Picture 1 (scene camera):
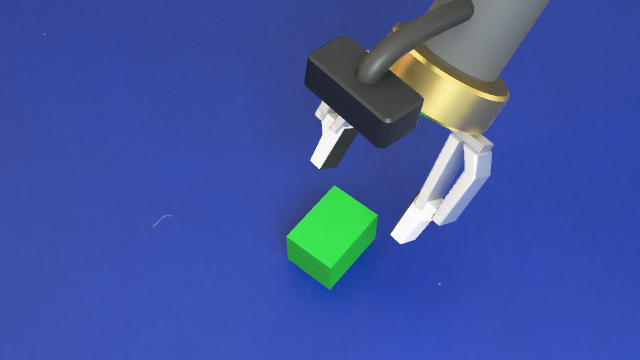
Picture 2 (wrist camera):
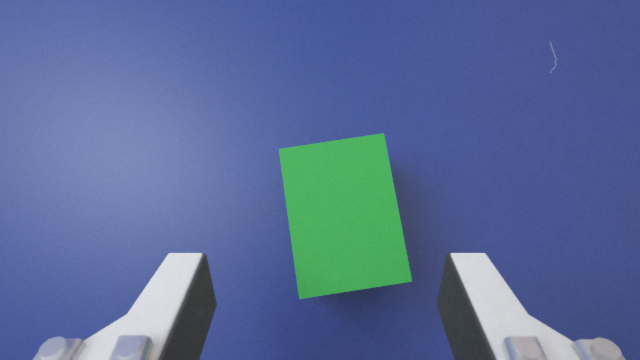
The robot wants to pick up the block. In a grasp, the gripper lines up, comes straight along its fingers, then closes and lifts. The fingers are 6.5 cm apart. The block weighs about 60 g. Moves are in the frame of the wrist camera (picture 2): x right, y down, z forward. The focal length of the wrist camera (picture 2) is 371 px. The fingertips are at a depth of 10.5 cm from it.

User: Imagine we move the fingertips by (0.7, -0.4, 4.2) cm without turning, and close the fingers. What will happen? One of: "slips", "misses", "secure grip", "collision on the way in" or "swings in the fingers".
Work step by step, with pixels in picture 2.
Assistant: Open fingertips: (260, 242) and (425, 242)
Their height above the table: 1.2 cm
Way in: clear.
The fingers overlap it by 2.8 cm from their tips.
Width at the pads: 4.0 cm
Once gripped, the pads press on it head-on.
Weight: about 60 g
Center of mass: (341, 216)
The pads can hold that.
Answer: secure grip

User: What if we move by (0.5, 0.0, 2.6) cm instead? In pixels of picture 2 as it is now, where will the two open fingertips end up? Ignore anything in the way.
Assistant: (248, 260) and (431, 260)

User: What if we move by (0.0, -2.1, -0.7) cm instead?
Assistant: (204, 208) and (449, 207)

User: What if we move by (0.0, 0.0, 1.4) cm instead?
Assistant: (224, 268) and (427, 268)

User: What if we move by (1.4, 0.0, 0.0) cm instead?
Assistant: (261, 279) and (491, 279)

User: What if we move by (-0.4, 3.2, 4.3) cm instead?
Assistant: (232, 330) and (395, 331)
